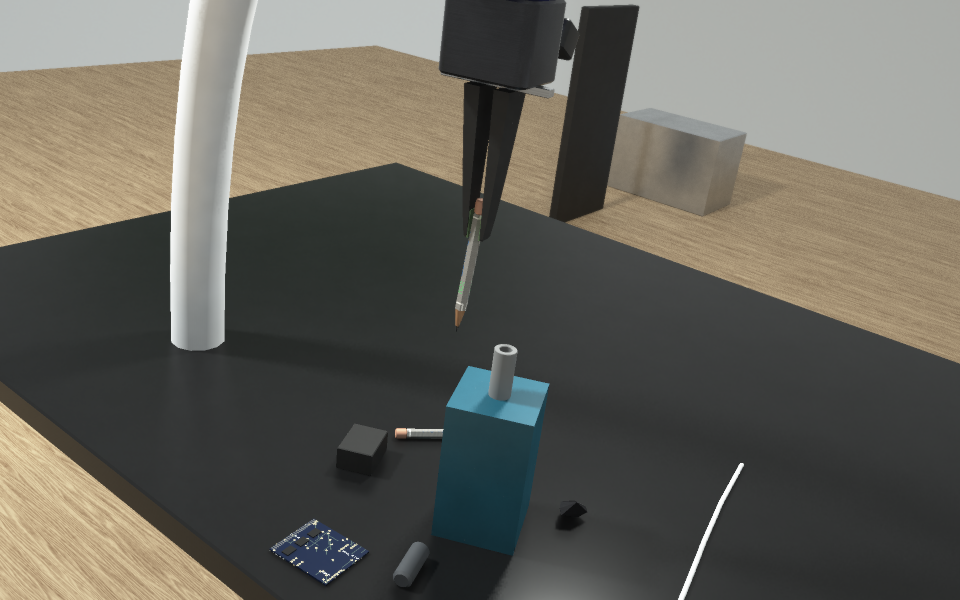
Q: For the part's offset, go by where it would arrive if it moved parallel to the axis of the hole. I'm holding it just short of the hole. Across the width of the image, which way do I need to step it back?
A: To the right.
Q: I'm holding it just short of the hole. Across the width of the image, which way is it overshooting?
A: To the left.
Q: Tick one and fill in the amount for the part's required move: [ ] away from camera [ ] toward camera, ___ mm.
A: Toward camera, 14 mm
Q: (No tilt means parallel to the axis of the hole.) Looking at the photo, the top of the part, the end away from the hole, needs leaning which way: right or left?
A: left
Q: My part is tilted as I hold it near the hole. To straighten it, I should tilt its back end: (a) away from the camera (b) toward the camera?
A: b
